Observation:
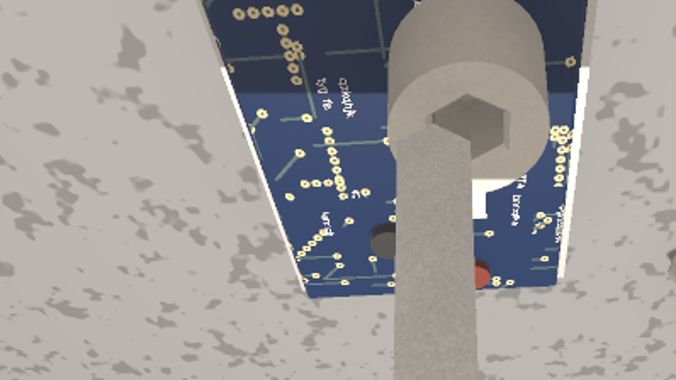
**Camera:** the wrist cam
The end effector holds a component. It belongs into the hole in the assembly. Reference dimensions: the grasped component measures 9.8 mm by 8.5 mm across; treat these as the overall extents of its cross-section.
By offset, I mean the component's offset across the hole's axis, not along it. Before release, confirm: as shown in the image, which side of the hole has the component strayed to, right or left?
Left

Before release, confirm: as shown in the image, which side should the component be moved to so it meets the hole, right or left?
Right

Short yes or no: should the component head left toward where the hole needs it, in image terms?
No

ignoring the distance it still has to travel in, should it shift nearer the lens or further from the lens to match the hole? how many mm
further from the lens, 5.3 mm

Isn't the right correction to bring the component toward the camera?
No

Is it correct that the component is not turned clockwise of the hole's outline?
No

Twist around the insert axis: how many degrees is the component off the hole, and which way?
4°, clockwise

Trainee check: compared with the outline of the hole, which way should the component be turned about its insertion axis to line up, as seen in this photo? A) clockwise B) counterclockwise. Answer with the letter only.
B
